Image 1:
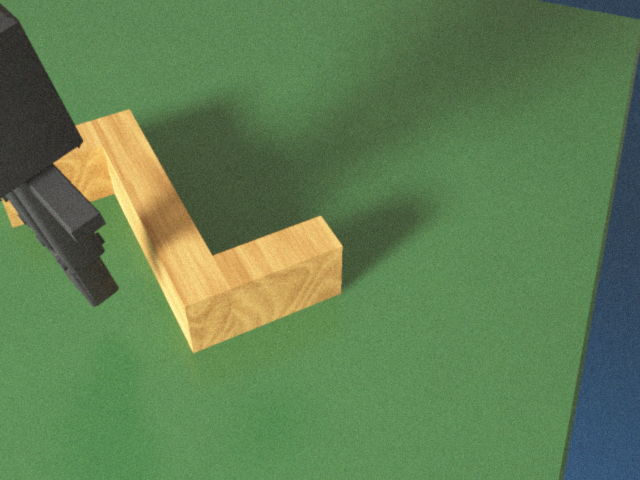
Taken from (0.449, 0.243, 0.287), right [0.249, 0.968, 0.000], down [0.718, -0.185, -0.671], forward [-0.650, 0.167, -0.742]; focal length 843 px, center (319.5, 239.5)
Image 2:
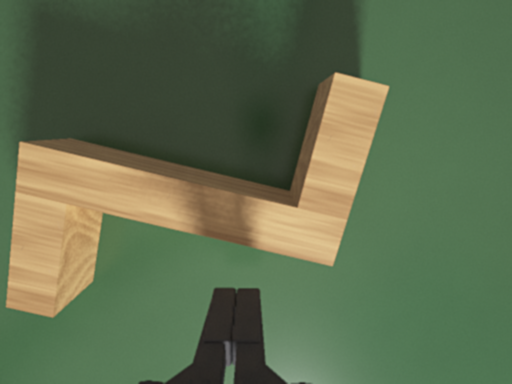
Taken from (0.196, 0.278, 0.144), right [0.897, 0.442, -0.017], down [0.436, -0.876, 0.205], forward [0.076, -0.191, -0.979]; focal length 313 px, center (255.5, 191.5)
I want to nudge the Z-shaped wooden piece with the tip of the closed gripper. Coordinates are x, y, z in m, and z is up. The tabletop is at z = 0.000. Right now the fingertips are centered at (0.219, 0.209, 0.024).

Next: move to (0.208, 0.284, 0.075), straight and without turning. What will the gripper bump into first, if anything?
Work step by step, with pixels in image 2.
Path of the gripper's tip: (237, 299) to (322, 123)
Height above the table: 0.024 m to 0.075 m
Nothing is in the way.
Answer: Nothing

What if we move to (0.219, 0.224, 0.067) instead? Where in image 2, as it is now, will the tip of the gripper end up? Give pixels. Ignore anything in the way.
(249, 338)

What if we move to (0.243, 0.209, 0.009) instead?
(285, 302)
